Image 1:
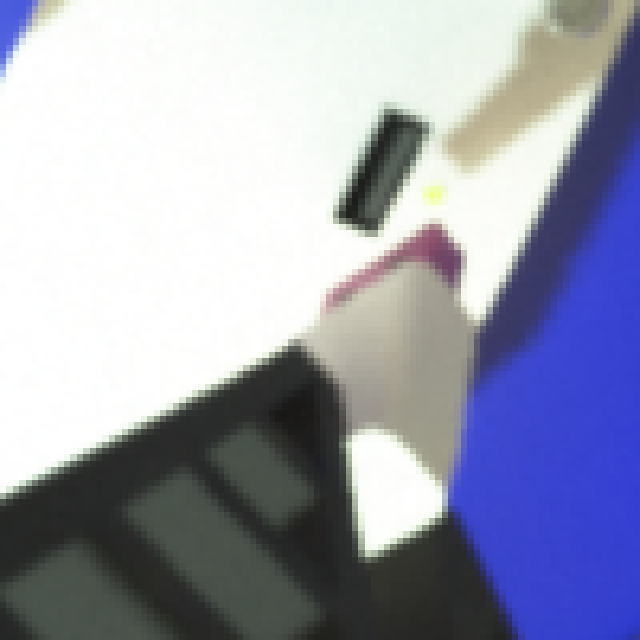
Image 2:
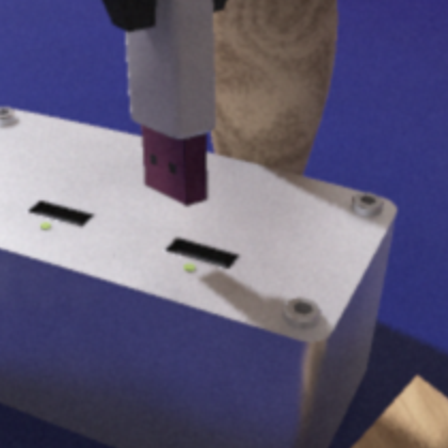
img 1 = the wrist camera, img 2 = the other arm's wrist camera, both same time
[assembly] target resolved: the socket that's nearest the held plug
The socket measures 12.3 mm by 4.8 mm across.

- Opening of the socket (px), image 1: (381, 173)
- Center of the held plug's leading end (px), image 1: (395, 272)
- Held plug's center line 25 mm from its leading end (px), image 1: (358, 417)
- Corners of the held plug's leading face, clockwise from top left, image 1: (322, 288), (436, 214), (469, 254), (355, 327)
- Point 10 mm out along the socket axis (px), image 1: (383, 210)
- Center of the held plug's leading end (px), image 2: (175, 192)
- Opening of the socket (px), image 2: (202, 252)
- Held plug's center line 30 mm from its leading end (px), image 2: (167, 13)
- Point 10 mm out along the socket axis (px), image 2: (203, 203)
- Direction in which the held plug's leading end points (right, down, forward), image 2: [0.06, 0.83, 0.56]
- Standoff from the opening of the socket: 13 mm
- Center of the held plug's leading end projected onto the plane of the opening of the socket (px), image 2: (174, 255)
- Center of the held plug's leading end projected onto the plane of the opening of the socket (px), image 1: (392, 221)

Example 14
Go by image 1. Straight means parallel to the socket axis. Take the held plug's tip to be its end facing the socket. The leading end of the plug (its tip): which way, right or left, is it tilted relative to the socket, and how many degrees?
Right, 8°

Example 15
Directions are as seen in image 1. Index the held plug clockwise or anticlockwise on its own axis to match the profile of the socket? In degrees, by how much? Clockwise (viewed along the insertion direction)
Anticlockwise, 28°

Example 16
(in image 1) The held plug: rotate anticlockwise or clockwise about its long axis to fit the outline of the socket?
Anticlockwise

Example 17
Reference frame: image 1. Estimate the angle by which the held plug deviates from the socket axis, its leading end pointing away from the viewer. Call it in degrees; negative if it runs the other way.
-2

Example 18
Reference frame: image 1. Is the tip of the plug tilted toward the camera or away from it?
toward

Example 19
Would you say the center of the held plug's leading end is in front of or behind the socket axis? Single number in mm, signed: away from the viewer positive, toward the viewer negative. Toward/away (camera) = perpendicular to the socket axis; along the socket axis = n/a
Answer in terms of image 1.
5

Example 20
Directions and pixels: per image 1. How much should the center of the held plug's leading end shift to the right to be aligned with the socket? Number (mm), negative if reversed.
-1
